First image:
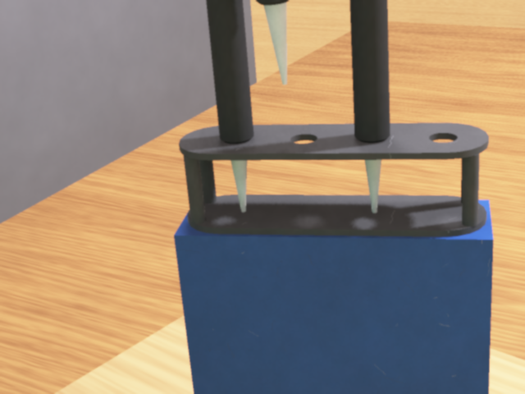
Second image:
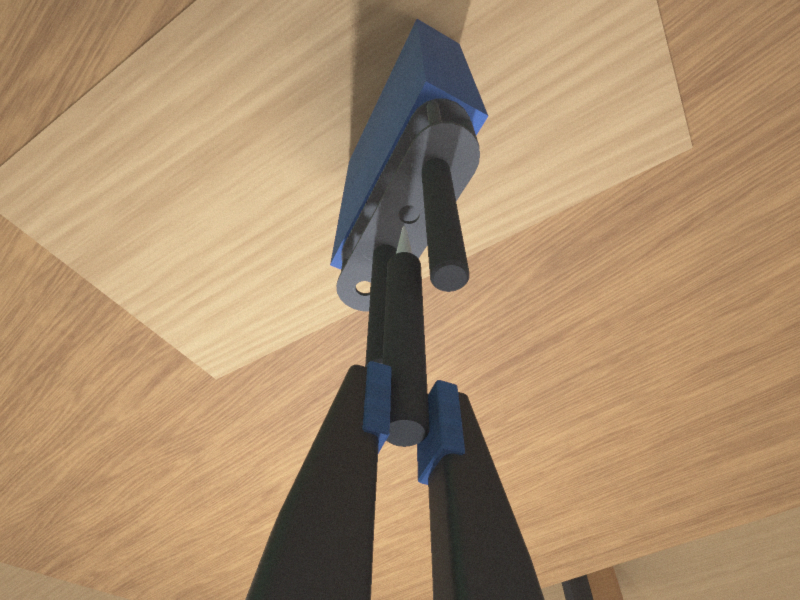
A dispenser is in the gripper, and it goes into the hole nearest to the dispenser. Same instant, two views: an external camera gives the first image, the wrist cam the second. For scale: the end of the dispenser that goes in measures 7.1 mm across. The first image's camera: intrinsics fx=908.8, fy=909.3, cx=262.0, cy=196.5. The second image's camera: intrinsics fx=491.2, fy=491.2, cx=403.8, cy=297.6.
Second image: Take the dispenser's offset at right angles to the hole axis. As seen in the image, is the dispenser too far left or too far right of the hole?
Too far left

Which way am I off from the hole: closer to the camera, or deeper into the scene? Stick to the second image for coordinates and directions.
Closer to the camera.

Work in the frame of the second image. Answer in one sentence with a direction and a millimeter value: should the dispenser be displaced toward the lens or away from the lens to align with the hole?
It should be displaced 5.9 mm away from the lens.

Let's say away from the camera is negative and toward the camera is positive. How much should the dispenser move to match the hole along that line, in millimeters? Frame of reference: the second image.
-5.9 mm

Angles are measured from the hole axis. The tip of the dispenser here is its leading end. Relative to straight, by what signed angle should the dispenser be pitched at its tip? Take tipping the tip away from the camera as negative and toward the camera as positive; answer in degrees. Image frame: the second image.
+3°

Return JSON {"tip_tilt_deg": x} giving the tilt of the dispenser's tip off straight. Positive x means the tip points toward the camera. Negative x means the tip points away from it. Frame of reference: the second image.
{"tip_tilt_deg": -3}
